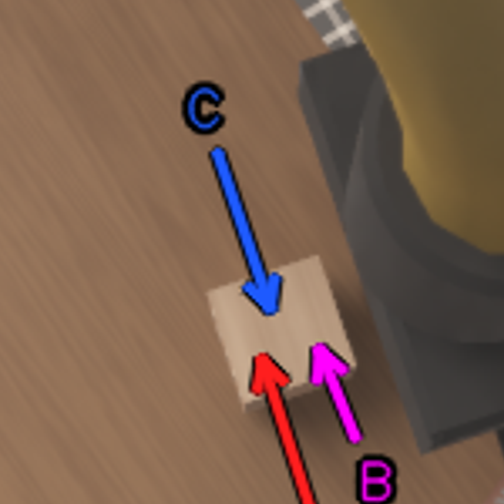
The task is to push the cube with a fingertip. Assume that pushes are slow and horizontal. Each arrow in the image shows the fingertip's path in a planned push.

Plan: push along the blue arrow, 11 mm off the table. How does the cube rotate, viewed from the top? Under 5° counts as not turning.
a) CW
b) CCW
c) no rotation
c
